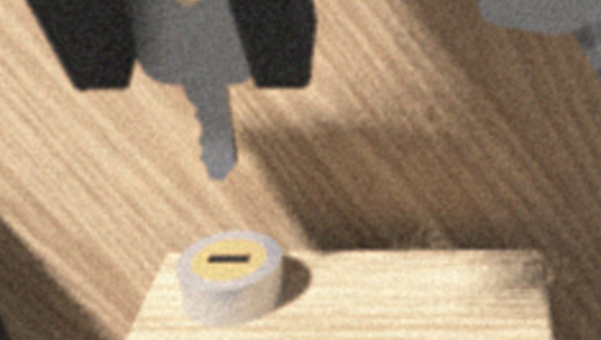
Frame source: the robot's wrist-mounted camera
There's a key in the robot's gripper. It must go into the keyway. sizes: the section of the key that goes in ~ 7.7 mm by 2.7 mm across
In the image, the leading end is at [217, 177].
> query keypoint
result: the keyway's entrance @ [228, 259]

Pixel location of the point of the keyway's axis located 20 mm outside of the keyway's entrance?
[214, 165]
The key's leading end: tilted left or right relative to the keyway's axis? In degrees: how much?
Left, 1 deg
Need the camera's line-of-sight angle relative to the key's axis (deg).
61 deg
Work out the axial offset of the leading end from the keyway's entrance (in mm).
17.3 mm
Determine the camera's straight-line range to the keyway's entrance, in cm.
19.1 cm
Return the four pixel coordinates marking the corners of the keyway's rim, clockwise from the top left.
[209, 254], [251, 254], [248, 263], [205, 264]
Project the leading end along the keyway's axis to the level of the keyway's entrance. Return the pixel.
[230, 256]
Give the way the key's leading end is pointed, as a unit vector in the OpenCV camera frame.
[0.00, 0.88, 0.47]
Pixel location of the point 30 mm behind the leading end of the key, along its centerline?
[194, 18]
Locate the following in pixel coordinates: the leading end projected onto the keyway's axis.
[216, 179]
